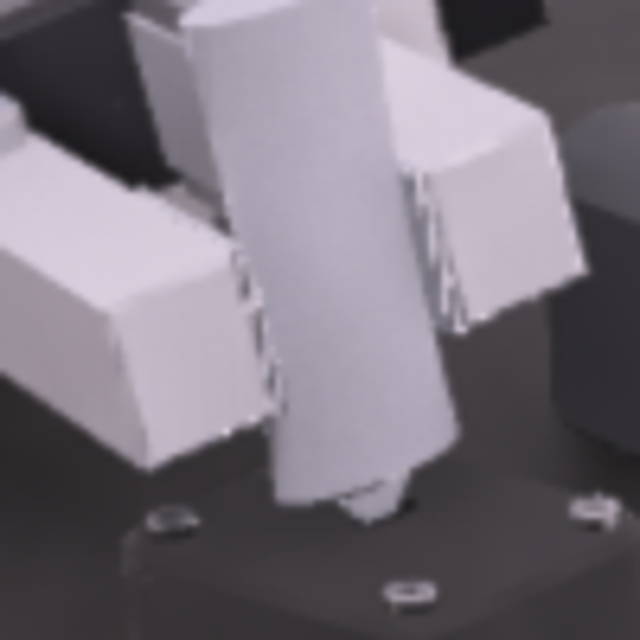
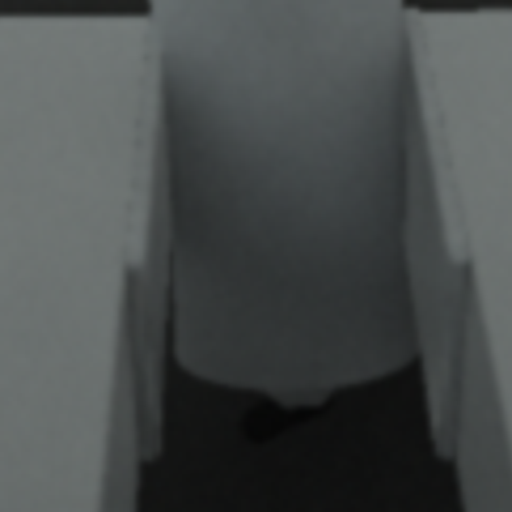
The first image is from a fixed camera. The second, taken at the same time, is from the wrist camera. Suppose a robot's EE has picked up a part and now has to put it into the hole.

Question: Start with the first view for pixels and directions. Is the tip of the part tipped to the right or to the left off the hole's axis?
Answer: right
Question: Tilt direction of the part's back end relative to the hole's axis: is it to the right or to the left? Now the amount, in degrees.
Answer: 7° left
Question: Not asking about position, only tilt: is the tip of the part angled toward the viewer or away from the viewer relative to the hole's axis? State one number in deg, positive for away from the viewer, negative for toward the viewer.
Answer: 6
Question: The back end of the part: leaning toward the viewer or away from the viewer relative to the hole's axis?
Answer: toward
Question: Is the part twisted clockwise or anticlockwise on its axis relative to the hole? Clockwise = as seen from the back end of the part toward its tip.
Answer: clockwise
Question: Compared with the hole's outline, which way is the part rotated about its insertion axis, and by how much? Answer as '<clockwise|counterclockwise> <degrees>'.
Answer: clockwise 20
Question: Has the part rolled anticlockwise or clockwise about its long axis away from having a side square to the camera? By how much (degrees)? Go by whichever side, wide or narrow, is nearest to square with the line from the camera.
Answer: Unclear from this view: probably between 10° anticlockwise and 46° anticlockwise. I'd look again from closer, or from another side.
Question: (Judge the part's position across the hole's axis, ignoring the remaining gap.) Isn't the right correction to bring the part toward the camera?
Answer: No
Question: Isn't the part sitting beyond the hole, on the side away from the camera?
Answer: No
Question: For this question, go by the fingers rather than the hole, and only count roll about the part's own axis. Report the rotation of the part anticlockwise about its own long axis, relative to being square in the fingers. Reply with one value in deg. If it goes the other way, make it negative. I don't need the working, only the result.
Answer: 0
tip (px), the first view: [377, 513]
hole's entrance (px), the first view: [386, 512]
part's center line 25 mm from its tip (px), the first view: [331, 279]
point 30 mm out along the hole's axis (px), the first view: [370, 213]
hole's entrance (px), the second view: [287, 409]
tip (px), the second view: [301, 397]
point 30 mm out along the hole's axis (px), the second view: [199, 113]
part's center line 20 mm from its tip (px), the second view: [288, 193]
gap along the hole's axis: 0.4 mm
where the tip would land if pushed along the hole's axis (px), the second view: [302, 401]
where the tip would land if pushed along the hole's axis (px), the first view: [377, 517]
